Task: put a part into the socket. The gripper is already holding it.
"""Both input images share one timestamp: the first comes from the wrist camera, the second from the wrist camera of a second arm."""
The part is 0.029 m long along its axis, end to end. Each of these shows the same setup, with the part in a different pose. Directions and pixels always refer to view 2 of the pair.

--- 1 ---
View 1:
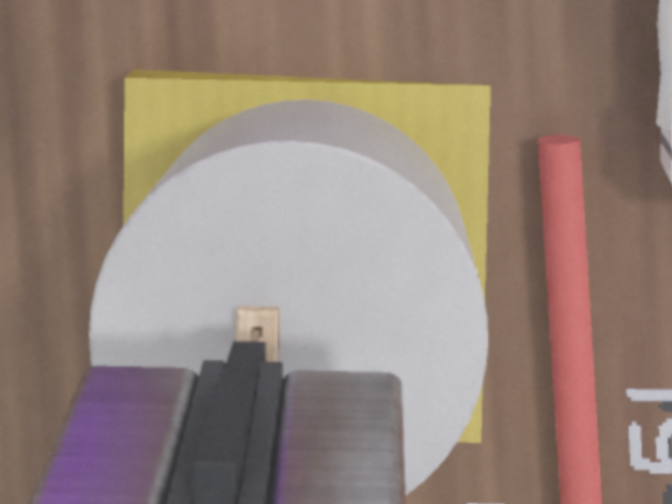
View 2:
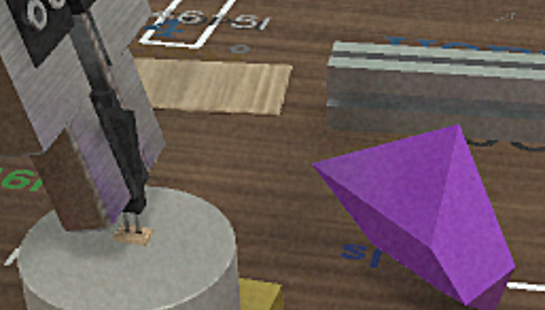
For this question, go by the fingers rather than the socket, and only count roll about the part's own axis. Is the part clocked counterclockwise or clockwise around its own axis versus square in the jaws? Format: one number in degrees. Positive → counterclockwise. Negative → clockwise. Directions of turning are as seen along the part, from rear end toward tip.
0

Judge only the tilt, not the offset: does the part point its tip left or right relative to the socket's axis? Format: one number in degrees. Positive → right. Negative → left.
0

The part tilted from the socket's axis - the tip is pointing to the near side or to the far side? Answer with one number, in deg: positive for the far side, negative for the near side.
0
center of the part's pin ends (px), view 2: (133, 230)
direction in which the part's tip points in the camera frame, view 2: [0.01, 0.75, 0.66]

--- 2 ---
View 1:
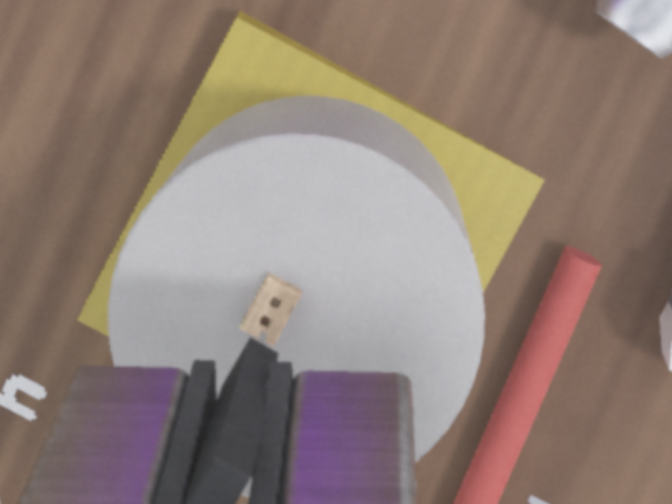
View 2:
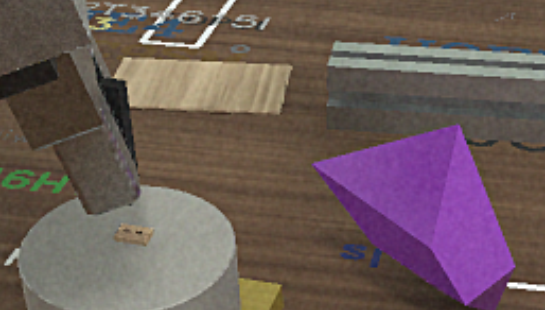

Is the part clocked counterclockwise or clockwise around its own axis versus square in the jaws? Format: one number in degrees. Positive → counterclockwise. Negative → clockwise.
-29

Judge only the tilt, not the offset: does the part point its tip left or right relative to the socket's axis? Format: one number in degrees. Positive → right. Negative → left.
0

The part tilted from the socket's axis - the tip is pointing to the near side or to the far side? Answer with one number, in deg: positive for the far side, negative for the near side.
0
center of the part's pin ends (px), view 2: (125, 203)
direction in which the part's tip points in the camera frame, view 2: [0.01, 0.75, 0.66]
